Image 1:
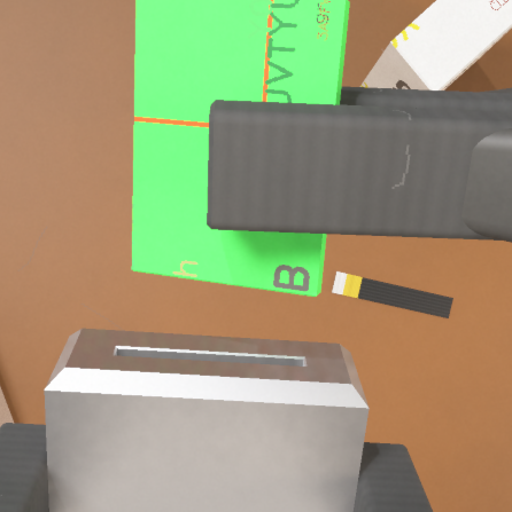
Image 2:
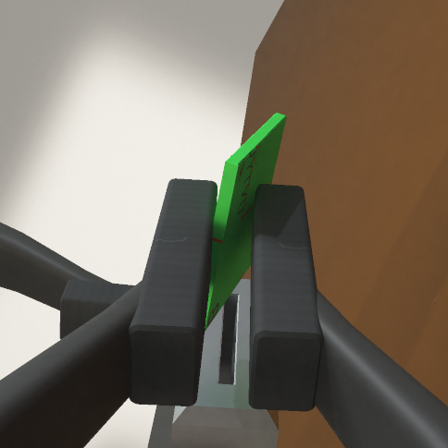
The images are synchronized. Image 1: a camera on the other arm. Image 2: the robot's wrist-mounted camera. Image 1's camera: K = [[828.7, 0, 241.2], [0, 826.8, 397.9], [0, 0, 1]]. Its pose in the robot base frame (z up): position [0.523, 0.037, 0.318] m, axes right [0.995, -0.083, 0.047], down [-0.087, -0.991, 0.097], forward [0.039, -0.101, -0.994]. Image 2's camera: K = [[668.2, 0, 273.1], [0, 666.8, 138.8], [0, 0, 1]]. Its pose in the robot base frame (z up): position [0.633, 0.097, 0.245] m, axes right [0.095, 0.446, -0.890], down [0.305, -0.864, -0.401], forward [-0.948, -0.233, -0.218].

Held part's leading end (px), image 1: x=223, y=282
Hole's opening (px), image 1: x=210, y=356
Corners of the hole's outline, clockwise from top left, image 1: x=117, y=346, x=303, y=357, x=305, y=365, x=114, y=354
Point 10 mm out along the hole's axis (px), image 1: x=214, y=282
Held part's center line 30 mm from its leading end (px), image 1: x=239, y=15
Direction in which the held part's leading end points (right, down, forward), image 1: [-0.06, 0.93, 0.36]
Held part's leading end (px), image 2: x=225, y=292
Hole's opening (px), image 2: x=229, y=334
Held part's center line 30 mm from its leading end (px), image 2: x=256, y=146
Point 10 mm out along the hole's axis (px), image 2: x=233, y=292
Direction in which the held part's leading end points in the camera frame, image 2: [-0.20, 0.89, 0.41]
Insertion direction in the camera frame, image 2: [-0.11, 0.90, 0.42]
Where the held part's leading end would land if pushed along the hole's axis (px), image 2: x=220, y=338
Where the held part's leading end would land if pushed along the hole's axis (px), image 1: x=219, y=361
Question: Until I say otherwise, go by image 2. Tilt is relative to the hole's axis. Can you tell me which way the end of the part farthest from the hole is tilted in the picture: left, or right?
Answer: Right
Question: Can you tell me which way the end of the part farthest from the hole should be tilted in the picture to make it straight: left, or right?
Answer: Left
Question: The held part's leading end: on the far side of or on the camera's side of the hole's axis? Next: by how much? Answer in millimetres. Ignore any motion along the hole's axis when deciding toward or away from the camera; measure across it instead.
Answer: Camera's side, 1.1 mm
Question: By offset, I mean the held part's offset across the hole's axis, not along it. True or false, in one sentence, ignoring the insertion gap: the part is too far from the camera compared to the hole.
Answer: False, it is not too far from the camera.
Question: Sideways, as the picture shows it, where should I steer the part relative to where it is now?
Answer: Further right
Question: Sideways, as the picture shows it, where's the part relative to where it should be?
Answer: Too far left
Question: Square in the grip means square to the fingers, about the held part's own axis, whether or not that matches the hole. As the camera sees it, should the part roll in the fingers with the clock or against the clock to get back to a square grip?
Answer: against the clock
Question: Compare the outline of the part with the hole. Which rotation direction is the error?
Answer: Clockwise
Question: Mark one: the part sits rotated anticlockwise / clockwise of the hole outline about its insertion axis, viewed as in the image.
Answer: clockwise
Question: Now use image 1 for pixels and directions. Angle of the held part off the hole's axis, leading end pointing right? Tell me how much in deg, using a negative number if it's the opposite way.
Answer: 0
